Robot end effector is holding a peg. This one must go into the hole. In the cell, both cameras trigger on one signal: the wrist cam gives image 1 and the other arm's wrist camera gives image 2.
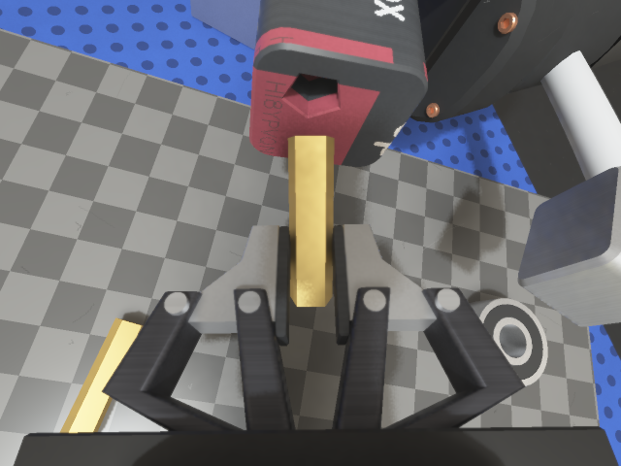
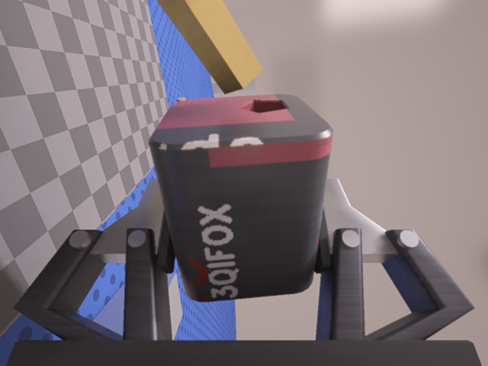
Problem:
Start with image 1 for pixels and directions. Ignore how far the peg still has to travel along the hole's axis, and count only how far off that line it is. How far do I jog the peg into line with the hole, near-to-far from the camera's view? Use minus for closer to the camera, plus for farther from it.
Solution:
-6 mm

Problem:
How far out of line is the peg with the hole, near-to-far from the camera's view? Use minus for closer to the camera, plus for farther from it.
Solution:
+6 mm

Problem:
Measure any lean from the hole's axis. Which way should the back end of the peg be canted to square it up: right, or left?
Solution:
It should be canted left.

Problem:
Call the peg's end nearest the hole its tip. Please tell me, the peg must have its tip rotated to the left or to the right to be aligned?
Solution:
To the right.

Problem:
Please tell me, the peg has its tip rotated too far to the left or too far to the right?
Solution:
Too far to the left.

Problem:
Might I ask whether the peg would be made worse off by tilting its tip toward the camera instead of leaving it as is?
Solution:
Yes

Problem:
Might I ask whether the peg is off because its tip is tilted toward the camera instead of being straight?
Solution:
Yes
